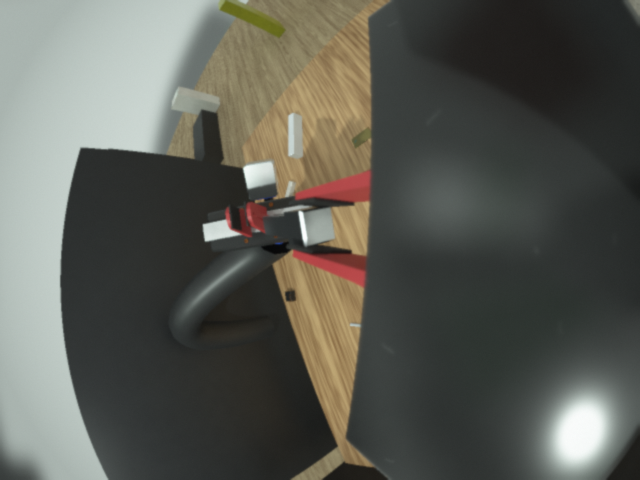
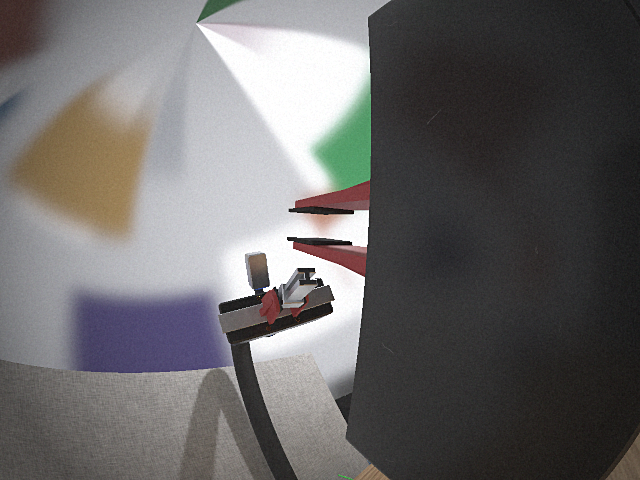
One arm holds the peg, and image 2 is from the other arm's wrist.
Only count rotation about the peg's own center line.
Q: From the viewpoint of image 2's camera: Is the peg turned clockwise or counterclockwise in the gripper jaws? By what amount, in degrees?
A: 14 degrees clockwise
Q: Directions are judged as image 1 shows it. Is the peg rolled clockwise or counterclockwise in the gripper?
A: counterclockwise
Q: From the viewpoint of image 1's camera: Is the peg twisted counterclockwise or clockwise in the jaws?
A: counterclockwise
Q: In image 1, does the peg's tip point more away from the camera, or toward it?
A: away
